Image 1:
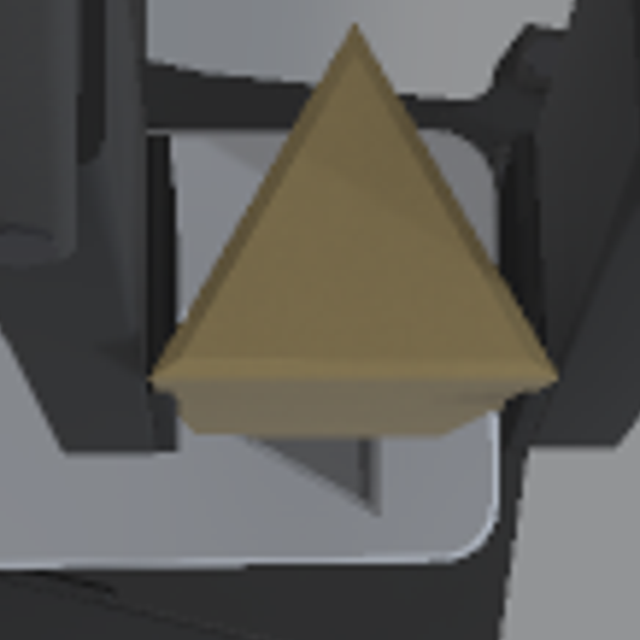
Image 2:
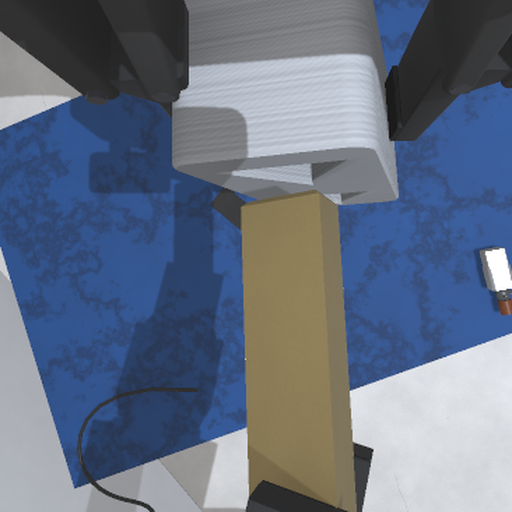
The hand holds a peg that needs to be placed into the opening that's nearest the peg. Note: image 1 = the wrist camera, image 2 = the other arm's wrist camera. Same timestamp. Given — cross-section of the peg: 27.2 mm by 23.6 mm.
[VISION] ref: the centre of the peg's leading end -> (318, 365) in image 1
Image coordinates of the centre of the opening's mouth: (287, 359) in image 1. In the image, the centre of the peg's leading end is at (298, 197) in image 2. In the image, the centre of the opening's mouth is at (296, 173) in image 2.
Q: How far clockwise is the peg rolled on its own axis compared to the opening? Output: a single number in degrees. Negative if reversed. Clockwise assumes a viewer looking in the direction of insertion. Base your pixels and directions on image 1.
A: -29
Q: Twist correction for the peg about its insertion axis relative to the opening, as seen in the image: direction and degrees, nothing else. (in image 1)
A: clockwise 29°
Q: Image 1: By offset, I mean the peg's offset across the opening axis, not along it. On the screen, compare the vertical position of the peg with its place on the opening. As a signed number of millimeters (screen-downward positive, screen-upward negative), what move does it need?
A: -1.2 mm
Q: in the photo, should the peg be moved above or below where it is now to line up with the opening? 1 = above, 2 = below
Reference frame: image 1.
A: 1
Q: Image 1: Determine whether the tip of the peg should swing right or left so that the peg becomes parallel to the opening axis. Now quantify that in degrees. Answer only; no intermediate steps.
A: 0 degrees
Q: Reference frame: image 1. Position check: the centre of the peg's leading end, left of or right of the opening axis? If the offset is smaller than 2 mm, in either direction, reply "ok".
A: Right
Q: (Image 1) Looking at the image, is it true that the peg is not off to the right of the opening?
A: No
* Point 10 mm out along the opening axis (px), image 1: (288, 352)
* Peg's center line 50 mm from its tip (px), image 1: (334, 320)
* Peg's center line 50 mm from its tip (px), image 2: (309, 406)
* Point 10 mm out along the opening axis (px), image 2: (297, 210)
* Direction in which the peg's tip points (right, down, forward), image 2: [-0.05, -0.98, 0.18]
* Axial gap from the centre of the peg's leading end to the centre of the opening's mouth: 7.0 mm
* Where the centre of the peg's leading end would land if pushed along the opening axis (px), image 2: (297, 170)
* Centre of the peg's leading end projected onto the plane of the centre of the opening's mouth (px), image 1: (317, 370)
